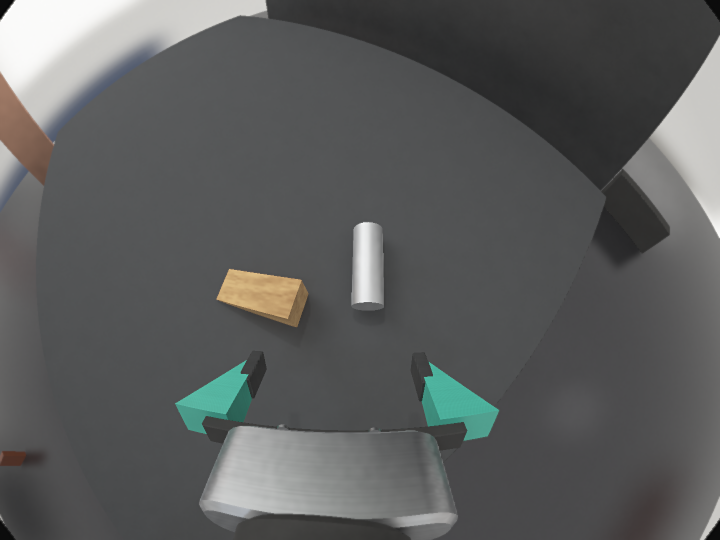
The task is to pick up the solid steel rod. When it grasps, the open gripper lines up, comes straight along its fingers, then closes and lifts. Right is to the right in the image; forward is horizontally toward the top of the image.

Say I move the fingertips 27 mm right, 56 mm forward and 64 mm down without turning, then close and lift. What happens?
It's held firmly, and lifts cleanly.

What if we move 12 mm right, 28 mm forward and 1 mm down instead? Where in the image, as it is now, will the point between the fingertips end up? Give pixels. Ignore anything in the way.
[358, 316]

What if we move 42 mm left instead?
[264, 359]

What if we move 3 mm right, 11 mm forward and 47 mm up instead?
[337, 330]

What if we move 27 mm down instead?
[340, 365]
